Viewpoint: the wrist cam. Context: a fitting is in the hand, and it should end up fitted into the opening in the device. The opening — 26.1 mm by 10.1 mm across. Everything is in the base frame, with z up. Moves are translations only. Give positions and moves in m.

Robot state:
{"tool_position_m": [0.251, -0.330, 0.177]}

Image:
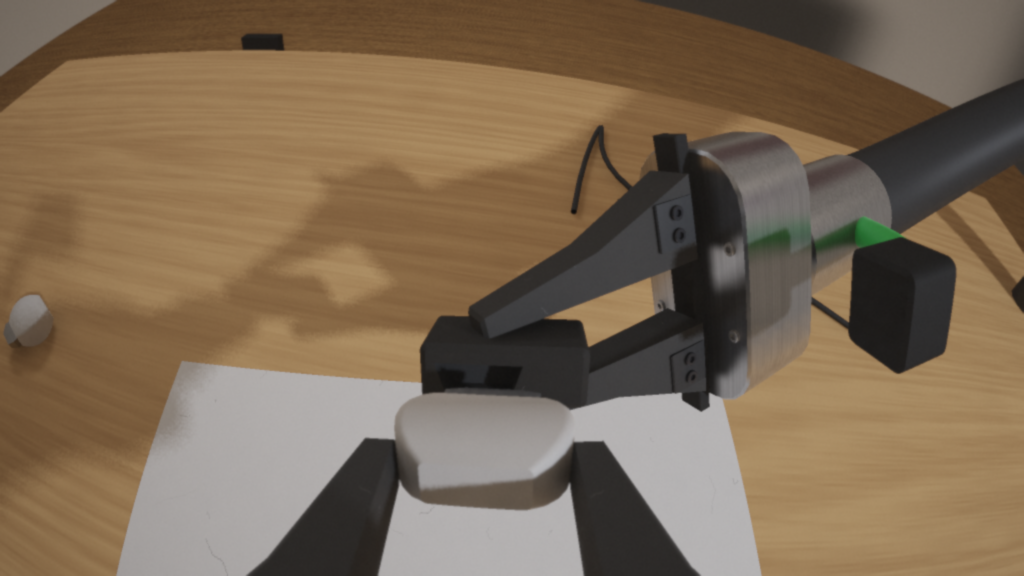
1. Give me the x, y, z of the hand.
[0.251, -0.330, 0.177]

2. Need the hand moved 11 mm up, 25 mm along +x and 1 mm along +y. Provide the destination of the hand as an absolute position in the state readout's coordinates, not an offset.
[0.276, -0.329, 0.188]
